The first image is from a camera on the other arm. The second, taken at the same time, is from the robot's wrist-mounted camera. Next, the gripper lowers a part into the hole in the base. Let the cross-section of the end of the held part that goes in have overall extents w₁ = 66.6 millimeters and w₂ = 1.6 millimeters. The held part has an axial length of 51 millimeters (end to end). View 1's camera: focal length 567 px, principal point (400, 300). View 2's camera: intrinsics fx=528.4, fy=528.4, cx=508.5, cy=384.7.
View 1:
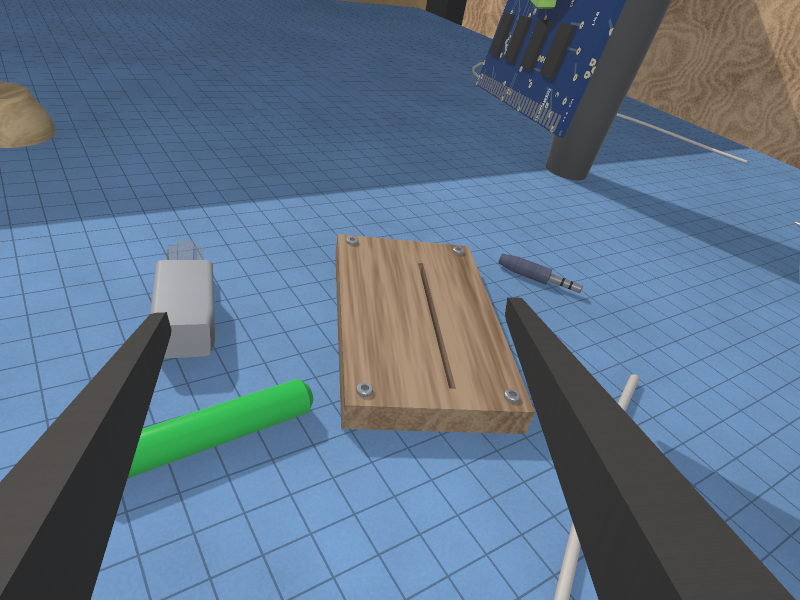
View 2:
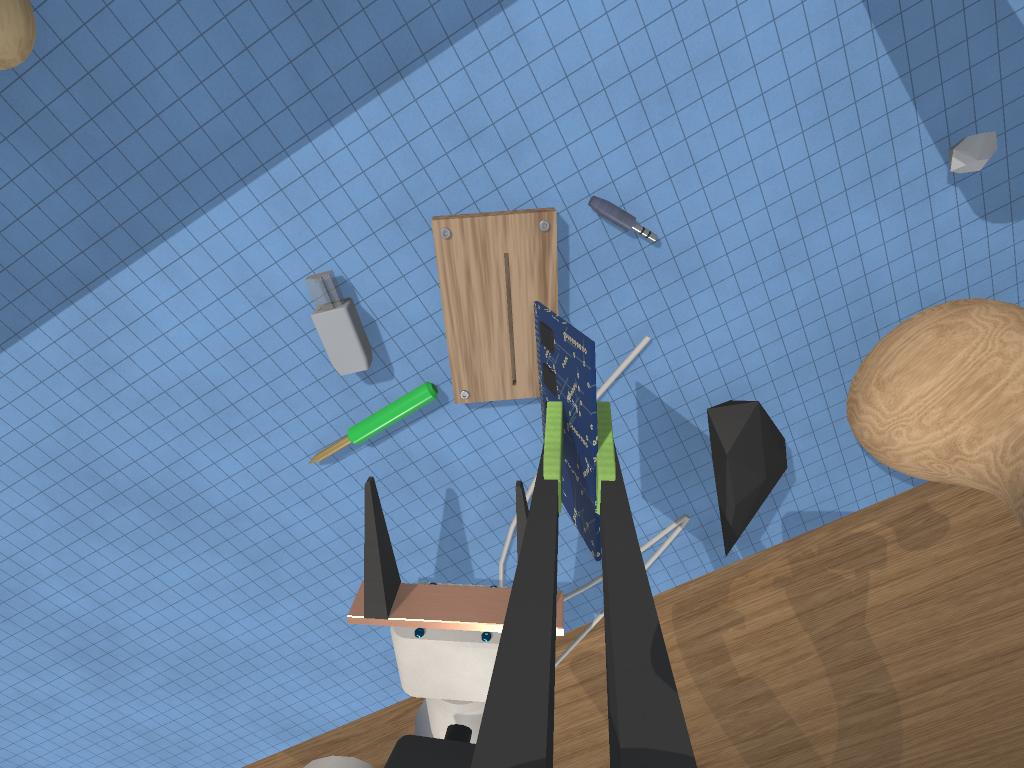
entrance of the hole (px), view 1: (434, 316)
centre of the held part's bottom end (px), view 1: (511, 106)
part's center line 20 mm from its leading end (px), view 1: (543, 27)
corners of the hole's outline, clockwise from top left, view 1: (417, 263), (423, 264), (455, 386), (448, 386)
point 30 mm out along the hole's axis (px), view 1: (454, 239)
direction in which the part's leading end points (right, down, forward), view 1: [-0.32, 0.85, 0.43]
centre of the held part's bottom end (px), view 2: (541, 393)
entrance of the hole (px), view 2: (510, 323)
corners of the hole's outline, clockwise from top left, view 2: (504, 255), (508, 254), (516, 383), (512, 384)
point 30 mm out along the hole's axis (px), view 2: (515, 349)
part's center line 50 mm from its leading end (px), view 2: (594, 459)
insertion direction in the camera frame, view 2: [-0.06, -0.48, 0.88]
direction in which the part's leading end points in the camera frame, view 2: [-0.23, -0.34, 0.91]
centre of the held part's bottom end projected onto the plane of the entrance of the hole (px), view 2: (524, 319)
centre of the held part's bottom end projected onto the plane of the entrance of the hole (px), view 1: (452, 315)

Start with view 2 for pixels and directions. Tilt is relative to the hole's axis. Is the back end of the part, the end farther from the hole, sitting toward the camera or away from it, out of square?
Toward the camera

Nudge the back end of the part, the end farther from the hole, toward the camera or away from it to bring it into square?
Away from it

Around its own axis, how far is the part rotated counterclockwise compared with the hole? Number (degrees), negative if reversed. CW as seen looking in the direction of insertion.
1

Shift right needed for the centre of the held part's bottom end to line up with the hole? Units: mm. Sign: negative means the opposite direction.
-6.8

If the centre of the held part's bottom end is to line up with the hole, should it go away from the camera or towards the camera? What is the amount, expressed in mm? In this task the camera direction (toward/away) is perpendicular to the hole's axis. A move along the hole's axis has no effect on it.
away, 0.3 mm

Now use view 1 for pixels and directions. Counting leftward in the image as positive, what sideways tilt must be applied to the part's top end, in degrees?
7°
